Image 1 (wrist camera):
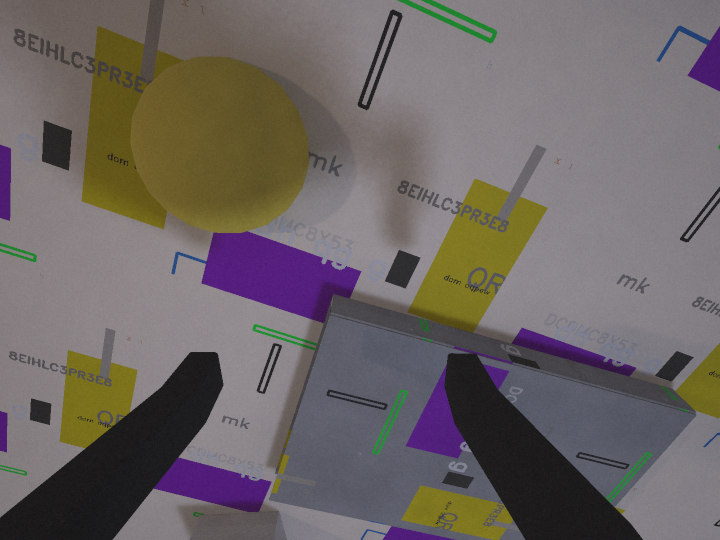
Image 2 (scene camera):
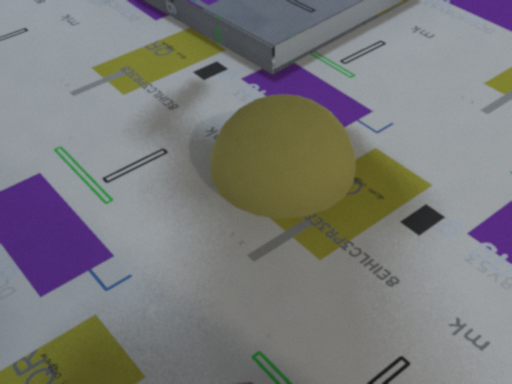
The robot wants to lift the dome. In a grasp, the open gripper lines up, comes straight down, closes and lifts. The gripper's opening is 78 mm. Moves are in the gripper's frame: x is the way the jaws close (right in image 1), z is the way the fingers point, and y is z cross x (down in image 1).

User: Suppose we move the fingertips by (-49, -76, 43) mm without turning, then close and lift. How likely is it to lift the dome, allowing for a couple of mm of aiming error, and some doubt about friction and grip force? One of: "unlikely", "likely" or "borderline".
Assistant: unlikely

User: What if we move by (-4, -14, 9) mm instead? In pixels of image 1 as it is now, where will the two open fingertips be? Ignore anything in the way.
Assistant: (210, 321) and (432, 322)

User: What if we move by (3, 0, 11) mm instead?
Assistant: (237, 350) and (447, 351)
